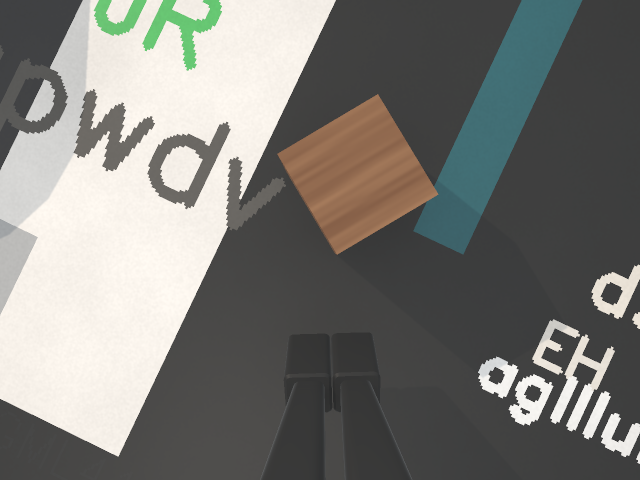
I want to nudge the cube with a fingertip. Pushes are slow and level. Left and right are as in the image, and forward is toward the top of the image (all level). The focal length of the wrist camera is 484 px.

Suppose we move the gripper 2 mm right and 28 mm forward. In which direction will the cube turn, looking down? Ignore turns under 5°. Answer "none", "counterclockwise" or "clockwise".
clockwise

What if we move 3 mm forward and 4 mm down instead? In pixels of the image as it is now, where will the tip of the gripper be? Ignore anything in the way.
(330, 332)
